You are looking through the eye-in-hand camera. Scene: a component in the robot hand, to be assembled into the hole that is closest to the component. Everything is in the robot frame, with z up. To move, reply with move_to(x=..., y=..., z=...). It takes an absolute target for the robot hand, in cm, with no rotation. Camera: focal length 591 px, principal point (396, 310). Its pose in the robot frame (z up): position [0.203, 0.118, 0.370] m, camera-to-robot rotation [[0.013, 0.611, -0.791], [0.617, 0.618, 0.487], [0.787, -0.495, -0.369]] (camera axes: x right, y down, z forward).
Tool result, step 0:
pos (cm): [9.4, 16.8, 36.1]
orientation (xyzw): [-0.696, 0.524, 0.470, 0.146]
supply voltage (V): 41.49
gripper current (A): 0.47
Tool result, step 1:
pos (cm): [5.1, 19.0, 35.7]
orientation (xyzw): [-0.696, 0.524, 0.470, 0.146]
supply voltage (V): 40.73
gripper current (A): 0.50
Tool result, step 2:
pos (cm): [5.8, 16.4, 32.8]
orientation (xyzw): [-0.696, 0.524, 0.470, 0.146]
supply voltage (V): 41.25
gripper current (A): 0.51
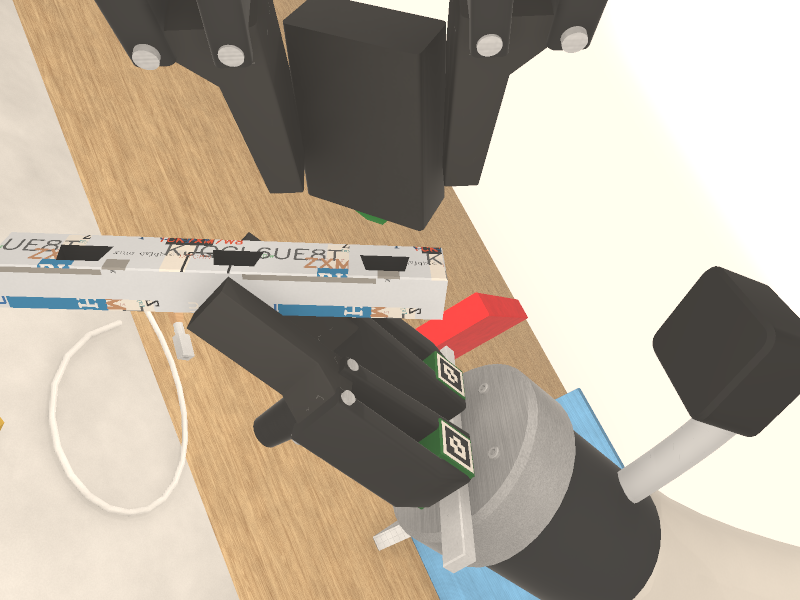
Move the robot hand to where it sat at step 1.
move_to(x=5.1, y=19.0, z=35.7)
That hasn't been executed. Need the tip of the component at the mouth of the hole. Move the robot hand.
move_to(x=5.2, y=18.0, z=31.8)
